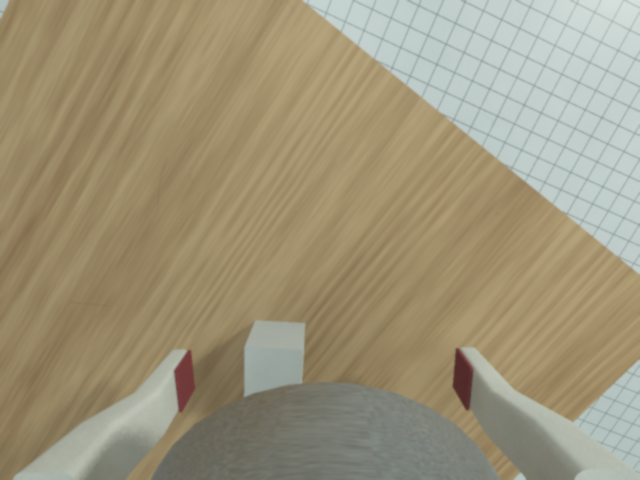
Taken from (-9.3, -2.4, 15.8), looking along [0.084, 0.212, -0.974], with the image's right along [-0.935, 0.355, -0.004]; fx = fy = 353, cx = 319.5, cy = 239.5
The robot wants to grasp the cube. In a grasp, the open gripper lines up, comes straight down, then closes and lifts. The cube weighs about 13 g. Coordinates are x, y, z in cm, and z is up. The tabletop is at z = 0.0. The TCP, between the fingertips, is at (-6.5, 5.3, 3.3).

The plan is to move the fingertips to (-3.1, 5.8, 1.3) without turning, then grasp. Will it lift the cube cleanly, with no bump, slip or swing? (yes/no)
yes
